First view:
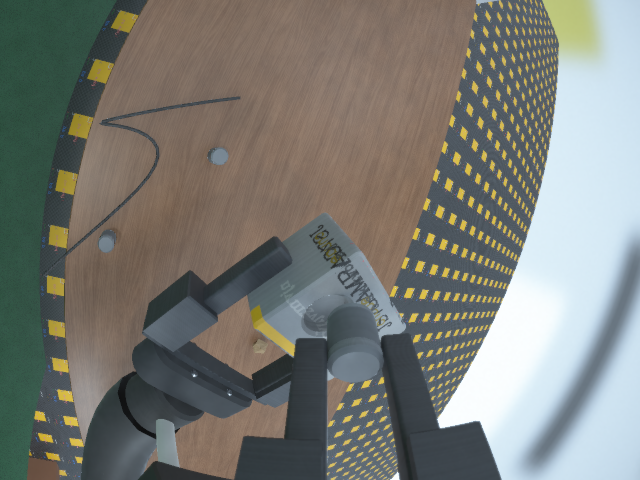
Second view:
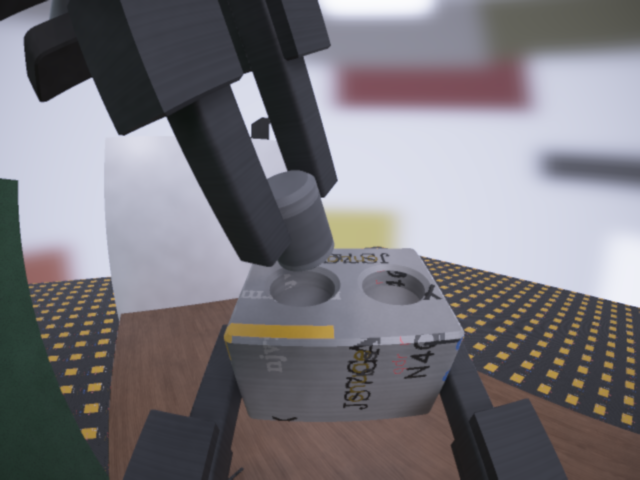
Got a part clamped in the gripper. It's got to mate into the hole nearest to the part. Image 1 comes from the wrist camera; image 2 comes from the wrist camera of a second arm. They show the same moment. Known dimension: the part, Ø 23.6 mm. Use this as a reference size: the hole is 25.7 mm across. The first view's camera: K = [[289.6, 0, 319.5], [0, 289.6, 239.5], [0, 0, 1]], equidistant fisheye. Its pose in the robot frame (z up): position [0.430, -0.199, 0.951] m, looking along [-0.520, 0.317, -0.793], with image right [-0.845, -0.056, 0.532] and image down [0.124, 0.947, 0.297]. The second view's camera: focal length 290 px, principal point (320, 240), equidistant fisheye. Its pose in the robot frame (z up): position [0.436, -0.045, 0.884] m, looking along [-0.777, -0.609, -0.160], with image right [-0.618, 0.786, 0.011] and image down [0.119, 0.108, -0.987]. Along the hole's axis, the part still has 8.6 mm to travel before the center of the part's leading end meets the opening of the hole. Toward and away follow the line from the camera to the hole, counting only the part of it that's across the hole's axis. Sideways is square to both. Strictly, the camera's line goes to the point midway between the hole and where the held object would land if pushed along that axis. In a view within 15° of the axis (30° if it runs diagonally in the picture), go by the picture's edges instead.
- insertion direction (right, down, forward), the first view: [-0.32, -0.46, 0.83]

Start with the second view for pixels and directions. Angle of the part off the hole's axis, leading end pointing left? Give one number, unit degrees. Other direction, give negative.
-15.6

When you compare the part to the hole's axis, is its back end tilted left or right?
left

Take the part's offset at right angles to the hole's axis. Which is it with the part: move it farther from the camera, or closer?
Move it closer to the camera, 9 mm.
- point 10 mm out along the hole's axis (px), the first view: (335, 330)
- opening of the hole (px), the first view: (328, 316)
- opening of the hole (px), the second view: (302, 283)

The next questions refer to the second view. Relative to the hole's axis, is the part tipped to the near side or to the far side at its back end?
near side

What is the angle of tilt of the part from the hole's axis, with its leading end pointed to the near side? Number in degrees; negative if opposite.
-13.4
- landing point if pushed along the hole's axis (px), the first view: (344, 308)
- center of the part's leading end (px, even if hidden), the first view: (350, 319)
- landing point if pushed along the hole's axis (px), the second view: (307, 271)
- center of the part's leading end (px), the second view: (306, 253)
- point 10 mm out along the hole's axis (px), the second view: (301, 260)
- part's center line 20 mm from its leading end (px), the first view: (353, 347)

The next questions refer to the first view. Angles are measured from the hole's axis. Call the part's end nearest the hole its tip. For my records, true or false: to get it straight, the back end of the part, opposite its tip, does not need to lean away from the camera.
False

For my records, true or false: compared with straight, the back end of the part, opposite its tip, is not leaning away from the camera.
True

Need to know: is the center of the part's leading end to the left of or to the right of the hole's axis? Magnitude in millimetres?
9 mm right

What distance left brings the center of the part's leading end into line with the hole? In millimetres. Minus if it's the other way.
9
